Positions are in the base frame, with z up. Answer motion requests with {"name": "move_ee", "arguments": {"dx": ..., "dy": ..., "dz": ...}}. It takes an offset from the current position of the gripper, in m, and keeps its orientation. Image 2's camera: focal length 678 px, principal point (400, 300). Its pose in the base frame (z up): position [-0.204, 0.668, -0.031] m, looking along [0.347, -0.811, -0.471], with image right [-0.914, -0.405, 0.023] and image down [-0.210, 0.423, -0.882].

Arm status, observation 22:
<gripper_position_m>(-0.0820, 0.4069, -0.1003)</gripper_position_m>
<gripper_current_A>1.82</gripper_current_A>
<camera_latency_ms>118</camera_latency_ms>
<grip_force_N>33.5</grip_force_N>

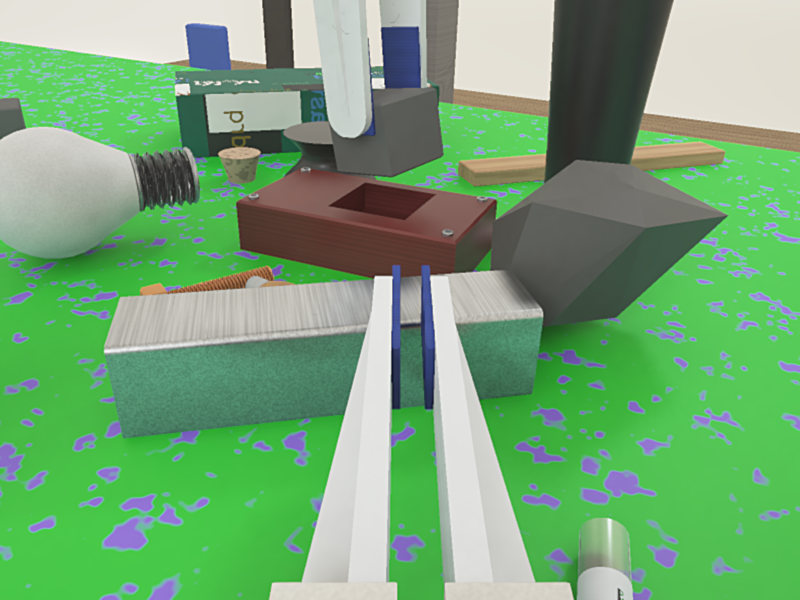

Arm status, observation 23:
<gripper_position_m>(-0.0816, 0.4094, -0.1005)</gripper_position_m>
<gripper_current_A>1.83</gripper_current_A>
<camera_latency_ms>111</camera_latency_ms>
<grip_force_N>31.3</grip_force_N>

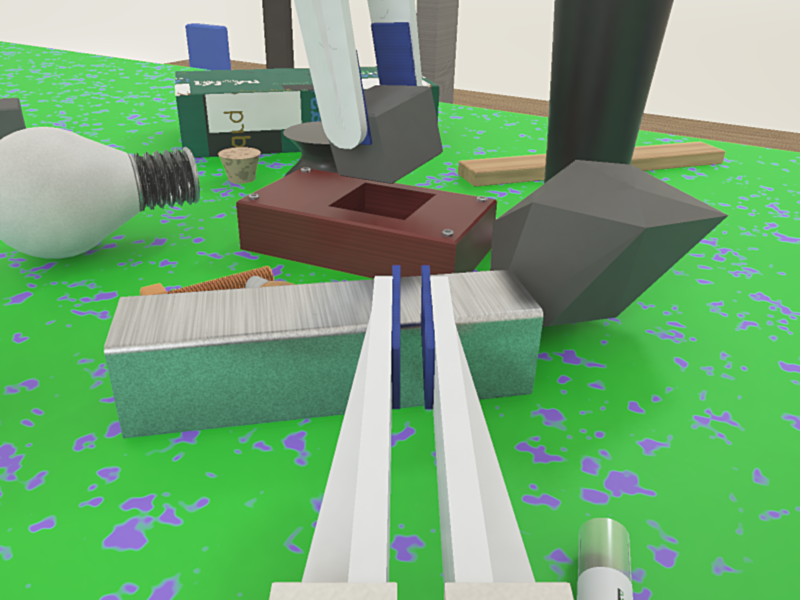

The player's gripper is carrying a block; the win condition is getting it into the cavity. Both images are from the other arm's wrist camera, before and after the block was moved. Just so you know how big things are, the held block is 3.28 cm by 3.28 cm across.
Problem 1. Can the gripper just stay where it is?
{"name": "move_ee", "arguments": {"dx": 0.0000, "dy": 0.0000, "dz": 0.0000}}
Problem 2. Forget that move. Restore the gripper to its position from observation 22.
{"name": "move_ee", "arguments": {"dx": -0.0004, "dy": -0.0025, "dz": 0.0002}}
